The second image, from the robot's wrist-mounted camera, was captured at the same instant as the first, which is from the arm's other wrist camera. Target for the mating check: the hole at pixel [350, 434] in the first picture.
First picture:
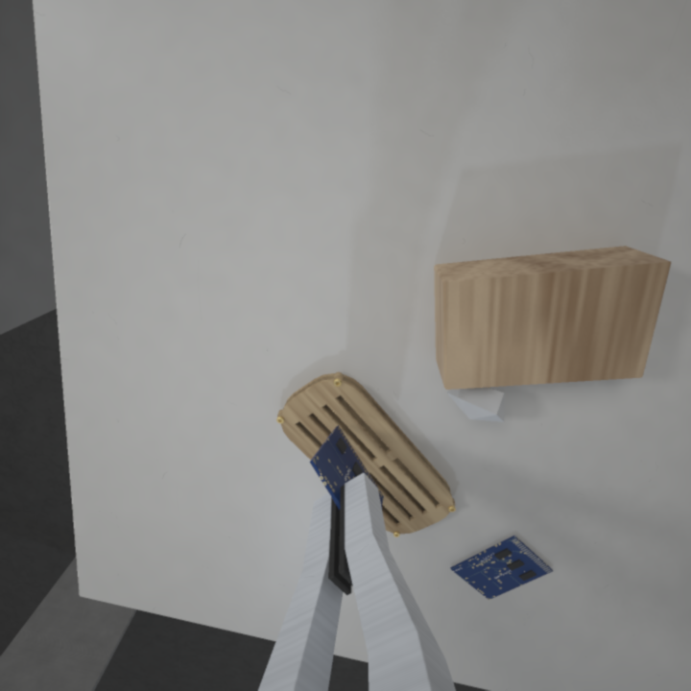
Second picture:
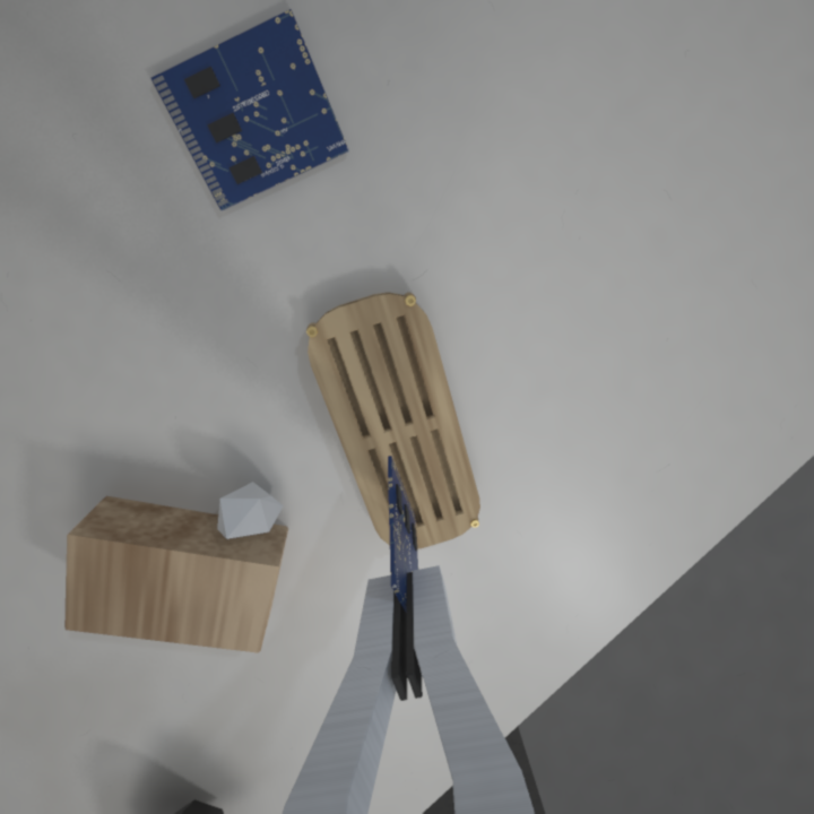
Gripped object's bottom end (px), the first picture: (359, 461)
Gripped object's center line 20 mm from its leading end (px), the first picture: (353, 476)
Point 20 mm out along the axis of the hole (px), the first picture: (348, 459)
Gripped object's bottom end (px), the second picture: (402, 488)
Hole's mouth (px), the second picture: (406, 486)
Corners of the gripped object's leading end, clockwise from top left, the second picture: (387, 456), (391, 455), (414, 515), (411, 515)
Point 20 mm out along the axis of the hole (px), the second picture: (411, 511)
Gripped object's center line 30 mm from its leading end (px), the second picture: (405, 554)
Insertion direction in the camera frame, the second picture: [-0.09, -0.35, 0.93]
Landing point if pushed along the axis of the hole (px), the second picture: (399, 471)
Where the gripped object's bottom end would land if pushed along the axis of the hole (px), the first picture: (360, 443)

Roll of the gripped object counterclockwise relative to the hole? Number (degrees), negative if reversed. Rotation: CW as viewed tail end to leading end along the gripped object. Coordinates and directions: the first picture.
-2

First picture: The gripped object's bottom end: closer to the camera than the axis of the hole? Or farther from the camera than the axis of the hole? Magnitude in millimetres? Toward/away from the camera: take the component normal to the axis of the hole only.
Farther, 6 mm

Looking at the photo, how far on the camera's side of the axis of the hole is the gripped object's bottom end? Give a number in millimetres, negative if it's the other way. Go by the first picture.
-6

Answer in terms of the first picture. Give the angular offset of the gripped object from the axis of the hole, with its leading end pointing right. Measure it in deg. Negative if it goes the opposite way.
+8

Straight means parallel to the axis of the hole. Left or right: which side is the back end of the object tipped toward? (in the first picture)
Left

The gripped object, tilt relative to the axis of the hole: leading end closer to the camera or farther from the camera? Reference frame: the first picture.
Farther

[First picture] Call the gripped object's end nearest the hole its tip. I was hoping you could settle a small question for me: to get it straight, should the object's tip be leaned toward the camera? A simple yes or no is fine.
Yes

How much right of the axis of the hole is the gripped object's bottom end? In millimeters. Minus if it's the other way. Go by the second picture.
-2

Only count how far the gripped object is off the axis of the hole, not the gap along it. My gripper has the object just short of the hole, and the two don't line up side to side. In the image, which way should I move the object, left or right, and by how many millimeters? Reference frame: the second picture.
Right, 2 mm
